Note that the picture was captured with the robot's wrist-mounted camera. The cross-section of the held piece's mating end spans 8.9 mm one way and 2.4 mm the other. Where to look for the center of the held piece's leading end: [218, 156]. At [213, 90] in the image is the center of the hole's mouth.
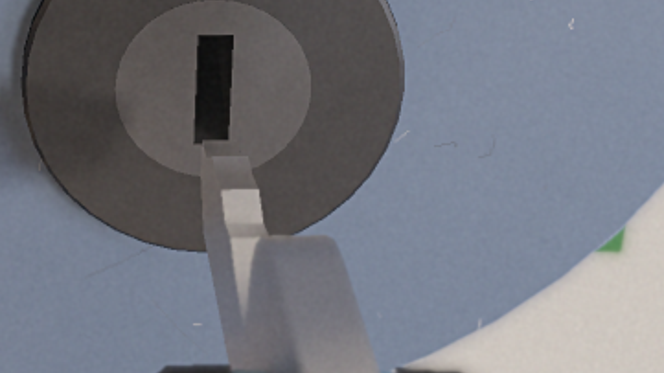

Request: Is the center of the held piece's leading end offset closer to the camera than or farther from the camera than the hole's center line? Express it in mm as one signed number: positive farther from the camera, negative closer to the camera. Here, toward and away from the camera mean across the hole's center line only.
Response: 1

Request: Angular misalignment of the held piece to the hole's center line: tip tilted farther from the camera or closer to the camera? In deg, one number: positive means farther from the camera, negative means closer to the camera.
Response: -3.8

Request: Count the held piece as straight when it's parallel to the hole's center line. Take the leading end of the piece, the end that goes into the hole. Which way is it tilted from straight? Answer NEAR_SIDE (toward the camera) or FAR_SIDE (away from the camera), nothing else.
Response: NEAR_SIDE

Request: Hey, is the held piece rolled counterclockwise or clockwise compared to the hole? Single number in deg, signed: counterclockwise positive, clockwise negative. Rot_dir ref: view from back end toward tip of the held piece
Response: 0.0

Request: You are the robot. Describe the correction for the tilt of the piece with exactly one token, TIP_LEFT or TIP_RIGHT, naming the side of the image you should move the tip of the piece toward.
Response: TIP_RIGHT

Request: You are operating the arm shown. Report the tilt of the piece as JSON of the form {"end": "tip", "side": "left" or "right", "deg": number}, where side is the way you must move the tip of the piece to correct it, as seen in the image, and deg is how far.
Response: {"end": "tip", "side": "right", "deg": 3.5}
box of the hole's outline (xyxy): [193, 34, 233, 144]
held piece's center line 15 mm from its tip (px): [245, 278]
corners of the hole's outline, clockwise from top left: [197, 34], [233, 35], [228, 144], [193, 143]
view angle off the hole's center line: 25.4°
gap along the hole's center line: 9 mm
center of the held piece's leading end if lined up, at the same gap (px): [219, 145]
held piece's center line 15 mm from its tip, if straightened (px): [229, 267]
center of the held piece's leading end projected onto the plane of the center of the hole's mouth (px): [212, 100]
